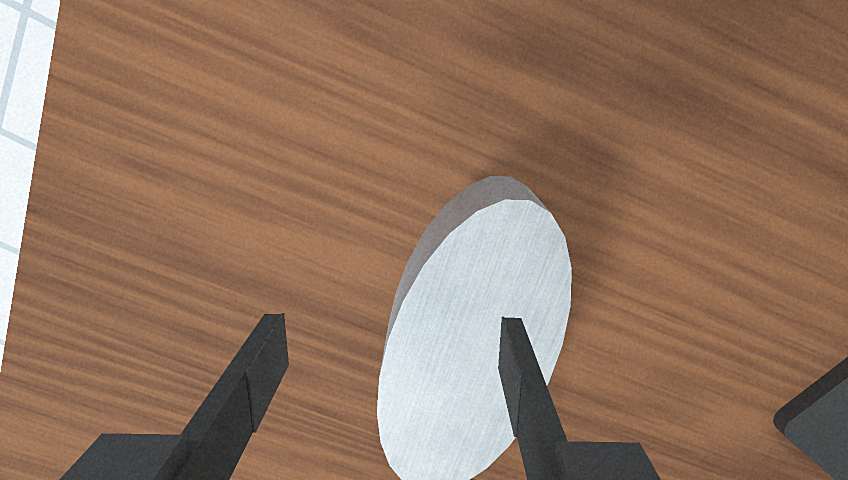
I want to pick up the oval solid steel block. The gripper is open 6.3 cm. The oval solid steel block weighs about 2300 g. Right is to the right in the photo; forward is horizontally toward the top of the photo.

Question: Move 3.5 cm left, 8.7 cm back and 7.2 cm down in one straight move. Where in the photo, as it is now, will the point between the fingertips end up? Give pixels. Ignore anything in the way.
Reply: (337, 420)

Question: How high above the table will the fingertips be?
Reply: 1.0 cm

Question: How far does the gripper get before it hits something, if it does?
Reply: About 6.6 cm
